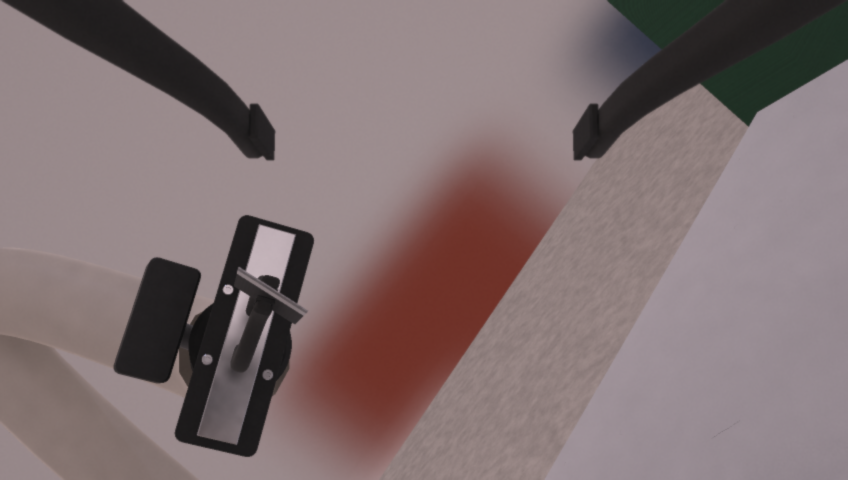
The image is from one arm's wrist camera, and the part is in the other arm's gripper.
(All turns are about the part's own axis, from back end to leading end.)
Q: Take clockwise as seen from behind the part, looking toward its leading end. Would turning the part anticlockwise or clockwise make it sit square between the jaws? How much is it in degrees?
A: clockwise, 17°
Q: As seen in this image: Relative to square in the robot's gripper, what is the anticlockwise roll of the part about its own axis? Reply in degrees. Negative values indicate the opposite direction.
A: -17
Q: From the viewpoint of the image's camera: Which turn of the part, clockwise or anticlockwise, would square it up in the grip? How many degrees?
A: anticlockwise, 17°
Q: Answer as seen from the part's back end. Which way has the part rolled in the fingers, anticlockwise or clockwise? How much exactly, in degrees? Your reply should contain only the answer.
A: anticlockwise, 17°
